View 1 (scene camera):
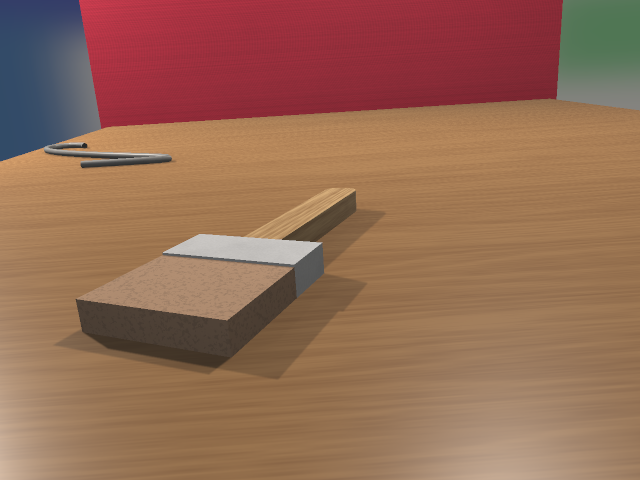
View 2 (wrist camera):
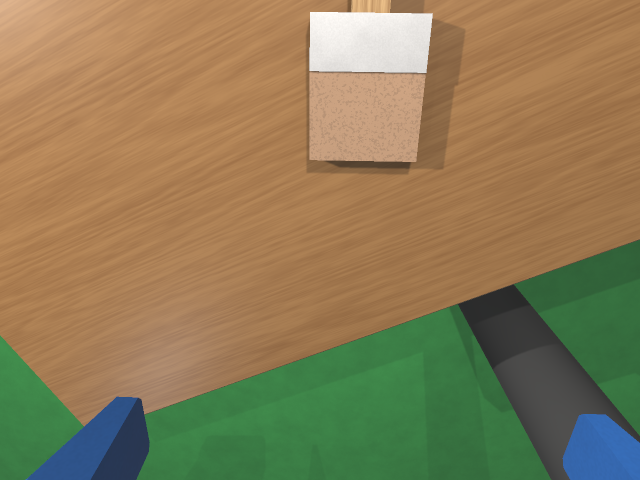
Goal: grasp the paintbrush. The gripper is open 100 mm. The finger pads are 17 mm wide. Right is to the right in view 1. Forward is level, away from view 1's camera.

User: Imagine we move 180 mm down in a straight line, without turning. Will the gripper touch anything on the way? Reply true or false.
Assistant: true
